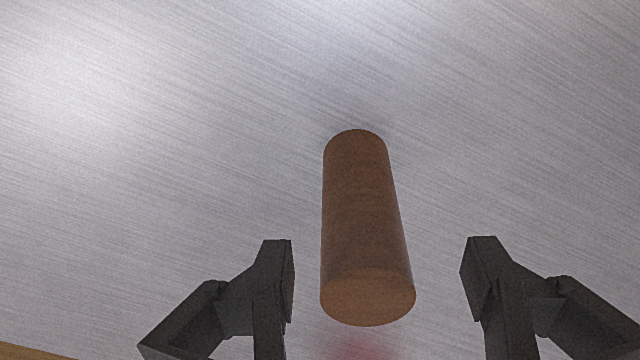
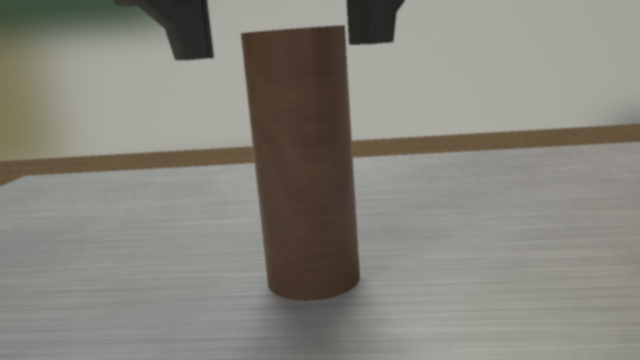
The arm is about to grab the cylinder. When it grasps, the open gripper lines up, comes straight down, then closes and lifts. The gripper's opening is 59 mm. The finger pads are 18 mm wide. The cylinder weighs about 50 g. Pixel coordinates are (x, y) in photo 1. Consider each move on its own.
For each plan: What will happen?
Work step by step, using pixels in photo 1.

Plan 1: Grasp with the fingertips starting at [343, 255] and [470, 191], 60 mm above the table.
Way in: a finger hits the cylinder at [358, 324].
Answer: A finger hits the cylinder on the way in.

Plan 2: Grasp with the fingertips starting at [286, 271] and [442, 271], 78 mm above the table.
Way in: clear.
The fingers overlap it by 12 mm from their tips.
Width at the pads: 33 mm
Once gripped, the pads press on it head-on.
Weight: about 50 g
Center of mass: [360, 214], 1 mm horizontally from the middle of where it's gripped
The pads can hold that.
Answer: It's held firmly, and lifts cleanly.

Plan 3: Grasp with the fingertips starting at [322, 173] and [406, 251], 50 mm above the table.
Way in: clear.
The fingers overlap it by 40 mm from their tips.
Width at the pads: 36 mm
Once gripped, the pads press on it about 10° from head-on.
Weight: about 50 g
Center of mass: [360, 214], 5 mm horizontally from the middle of where it's gripped
The pads can hold that.
Answer: It's held firmly, and lifts cleanly.

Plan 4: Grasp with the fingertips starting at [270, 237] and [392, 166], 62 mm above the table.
Way in: clear.
The fingers overlap it by 28 mm from their tips.
They meet a corner or a slope.
That's too steep for friction to hold.
Answer: It slips out as the fingers close.

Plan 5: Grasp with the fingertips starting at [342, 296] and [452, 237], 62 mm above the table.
Way in: clear.
The fingers overlap it by 29 mm from their tips.
They meet a corner or a slope.
That's too steep for friction to hold.
Answer: It slips out as the fingers close.

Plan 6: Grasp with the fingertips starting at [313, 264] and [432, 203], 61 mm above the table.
Way in: clear.
The fingers overlap it by 29 mm from their tips.
Width at the pads: 34 mm
Once gripped, the pads press on it head-on.
Weight: about 50 g
Center of mass: [360, 214], 1 mm horizontally from the middle of where it's gripped
The pads can hold that.
Answer: It's held firmly, and lifts cleanly.
